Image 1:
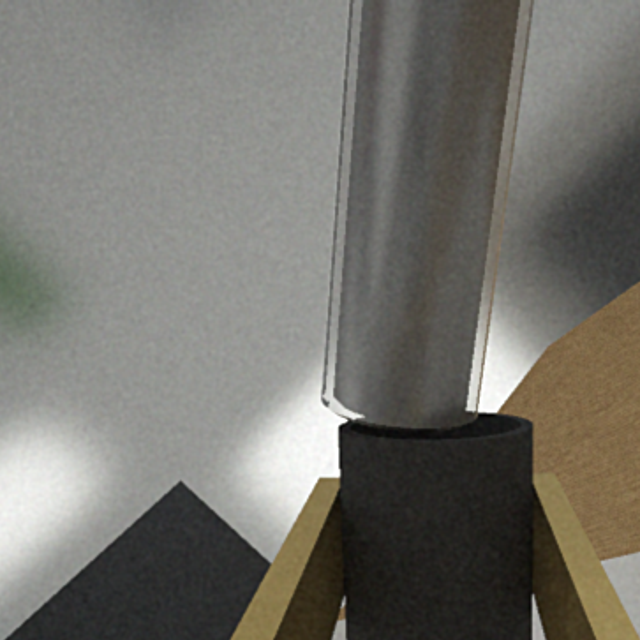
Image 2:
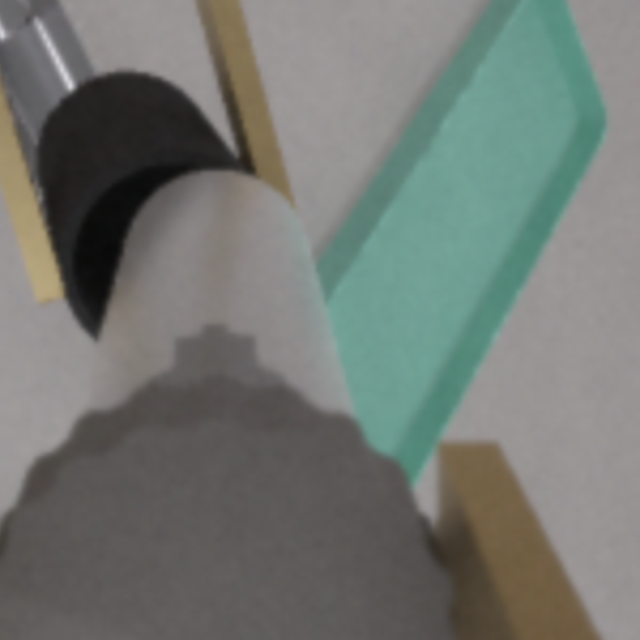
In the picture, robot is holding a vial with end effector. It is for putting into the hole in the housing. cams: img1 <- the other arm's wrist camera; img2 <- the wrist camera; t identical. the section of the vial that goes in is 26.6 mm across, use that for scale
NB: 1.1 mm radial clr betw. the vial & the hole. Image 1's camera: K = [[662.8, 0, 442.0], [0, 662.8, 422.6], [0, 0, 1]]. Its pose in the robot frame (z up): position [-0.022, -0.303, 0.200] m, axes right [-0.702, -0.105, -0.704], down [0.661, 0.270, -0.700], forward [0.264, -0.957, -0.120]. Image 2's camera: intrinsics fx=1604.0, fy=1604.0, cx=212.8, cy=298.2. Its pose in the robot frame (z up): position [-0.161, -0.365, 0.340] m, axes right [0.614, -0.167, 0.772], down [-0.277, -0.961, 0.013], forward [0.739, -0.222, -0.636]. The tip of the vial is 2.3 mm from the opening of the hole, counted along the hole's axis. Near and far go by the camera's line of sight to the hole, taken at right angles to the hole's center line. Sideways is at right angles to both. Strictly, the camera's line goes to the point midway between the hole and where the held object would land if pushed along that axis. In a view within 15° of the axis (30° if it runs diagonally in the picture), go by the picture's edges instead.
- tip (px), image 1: (399, 410)
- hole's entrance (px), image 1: (435, 424)
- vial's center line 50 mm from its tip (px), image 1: (432, 90)
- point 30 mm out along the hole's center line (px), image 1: (432, 241)
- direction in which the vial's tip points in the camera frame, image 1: [-0.12, 0.96, 0.27]
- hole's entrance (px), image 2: (172, 260)
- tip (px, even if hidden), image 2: (217, 260)
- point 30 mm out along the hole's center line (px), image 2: (203, 328)
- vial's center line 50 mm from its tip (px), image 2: (216, 353)
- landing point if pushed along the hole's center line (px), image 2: (214, 255)
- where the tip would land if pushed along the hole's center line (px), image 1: (399, 423)

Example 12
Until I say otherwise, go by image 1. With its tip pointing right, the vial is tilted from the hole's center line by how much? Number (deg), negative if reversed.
-7

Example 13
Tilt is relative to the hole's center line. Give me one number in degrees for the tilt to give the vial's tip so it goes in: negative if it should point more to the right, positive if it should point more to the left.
-7°

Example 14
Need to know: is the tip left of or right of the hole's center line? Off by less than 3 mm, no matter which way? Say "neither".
left

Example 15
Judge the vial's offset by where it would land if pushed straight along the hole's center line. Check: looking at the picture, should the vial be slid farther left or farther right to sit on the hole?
Farther right

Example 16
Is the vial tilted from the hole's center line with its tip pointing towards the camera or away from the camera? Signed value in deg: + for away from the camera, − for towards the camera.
7

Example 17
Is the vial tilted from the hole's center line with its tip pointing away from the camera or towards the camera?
away
